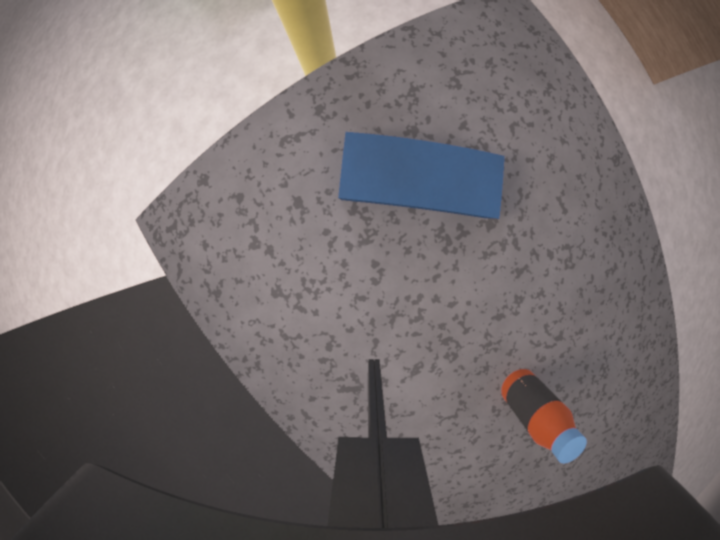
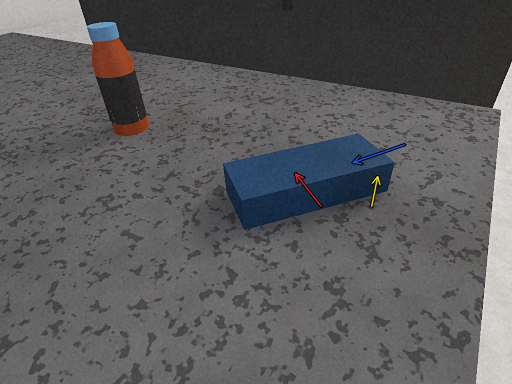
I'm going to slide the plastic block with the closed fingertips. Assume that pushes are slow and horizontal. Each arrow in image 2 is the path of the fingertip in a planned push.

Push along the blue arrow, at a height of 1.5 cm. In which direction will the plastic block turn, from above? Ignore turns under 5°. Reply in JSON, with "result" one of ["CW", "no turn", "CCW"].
{"result": "no turn"}
